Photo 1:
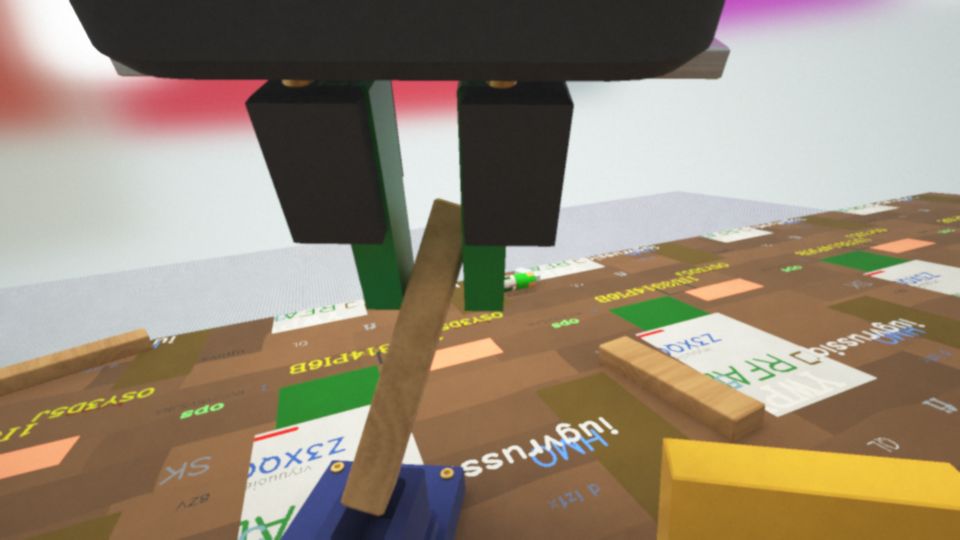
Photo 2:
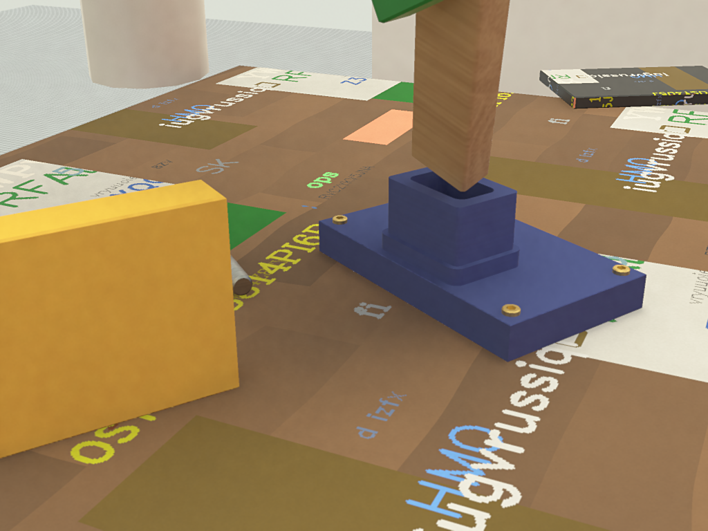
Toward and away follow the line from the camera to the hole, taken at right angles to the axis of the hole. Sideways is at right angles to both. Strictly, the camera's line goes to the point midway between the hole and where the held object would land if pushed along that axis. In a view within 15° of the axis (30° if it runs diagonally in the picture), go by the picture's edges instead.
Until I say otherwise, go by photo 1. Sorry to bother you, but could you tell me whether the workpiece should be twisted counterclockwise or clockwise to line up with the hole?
Clockwise

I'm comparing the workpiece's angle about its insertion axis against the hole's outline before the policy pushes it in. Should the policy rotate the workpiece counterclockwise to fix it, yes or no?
No.

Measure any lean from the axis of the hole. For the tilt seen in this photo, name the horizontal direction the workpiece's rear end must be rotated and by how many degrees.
Left, 27°

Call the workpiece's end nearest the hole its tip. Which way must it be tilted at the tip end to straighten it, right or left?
right

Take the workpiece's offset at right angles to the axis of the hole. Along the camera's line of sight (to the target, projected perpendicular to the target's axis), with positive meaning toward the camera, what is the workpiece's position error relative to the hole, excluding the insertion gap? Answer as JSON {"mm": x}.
{"mm": 0.8}

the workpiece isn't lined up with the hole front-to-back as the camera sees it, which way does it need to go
back, away from the camera

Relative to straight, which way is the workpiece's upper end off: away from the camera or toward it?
Its upper end is off away from the camera.

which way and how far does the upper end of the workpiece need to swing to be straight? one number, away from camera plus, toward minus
-12°
